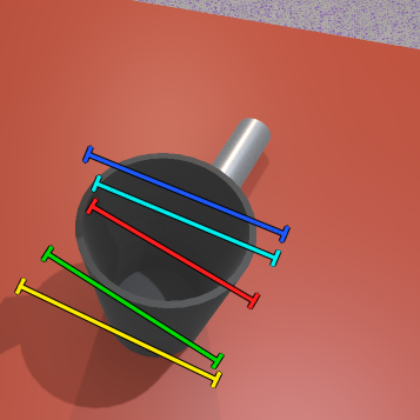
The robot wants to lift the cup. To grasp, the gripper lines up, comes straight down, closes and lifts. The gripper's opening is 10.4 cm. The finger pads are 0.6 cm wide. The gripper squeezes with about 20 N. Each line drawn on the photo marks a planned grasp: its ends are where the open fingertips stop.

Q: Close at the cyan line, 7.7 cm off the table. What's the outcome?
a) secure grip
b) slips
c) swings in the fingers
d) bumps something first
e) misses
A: a
